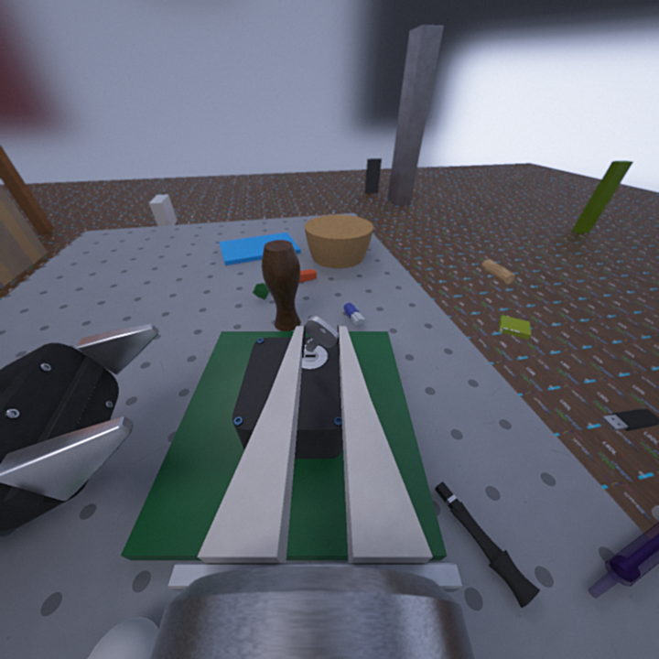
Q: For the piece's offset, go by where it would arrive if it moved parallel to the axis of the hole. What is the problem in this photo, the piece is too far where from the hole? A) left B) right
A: A
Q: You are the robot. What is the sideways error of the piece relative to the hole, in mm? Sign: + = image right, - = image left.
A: -1.6 mm
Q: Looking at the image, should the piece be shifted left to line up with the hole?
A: No
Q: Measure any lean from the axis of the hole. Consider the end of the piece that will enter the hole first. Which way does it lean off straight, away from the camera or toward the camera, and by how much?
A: Away from the camera, 29°
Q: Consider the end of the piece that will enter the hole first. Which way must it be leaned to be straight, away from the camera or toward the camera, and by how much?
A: Toward the camera, 29°
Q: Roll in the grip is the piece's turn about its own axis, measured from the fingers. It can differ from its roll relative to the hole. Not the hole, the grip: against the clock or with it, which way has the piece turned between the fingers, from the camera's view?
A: with
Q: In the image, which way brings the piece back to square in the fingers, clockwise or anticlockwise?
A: anticlockwise
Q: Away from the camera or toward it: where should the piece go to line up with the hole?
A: Away from it
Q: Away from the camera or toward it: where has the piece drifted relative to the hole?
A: Toward it
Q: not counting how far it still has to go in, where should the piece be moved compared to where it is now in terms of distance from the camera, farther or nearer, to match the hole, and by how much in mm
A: farther, 8.6 mm
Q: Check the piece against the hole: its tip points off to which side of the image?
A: Left
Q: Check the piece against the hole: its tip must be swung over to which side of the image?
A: Right
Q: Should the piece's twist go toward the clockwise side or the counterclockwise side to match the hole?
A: counterclockwise
